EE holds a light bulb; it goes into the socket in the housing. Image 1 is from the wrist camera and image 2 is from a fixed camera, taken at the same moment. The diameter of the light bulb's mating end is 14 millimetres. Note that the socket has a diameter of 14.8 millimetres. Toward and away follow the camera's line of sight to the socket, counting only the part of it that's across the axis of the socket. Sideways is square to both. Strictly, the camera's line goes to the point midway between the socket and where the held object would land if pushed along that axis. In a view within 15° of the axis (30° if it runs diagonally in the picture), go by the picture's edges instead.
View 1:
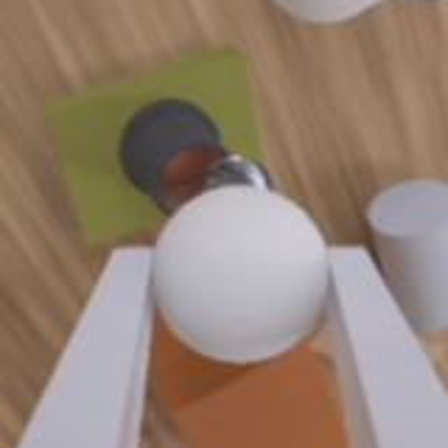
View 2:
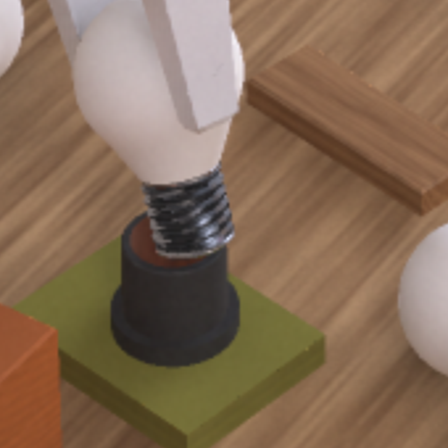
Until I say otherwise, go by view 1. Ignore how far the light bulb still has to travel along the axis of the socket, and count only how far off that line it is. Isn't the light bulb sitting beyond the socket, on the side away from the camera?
Yes
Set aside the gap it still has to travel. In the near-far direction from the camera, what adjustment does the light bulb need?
Move it nearer the camera.
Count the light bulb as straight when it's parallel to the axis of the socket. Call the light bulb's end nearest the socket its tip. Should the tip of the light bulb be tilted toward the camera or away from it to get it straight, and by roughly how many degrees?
Toward the camera, 12°
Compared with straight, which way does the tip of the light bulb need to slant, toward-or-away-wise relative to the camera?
Toward the camera
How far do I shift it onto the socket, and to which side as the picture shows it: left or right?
5.8 mm to the left
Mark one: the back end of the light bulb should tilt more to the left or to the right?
right
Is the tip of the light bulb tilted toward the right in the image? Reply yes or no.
yes
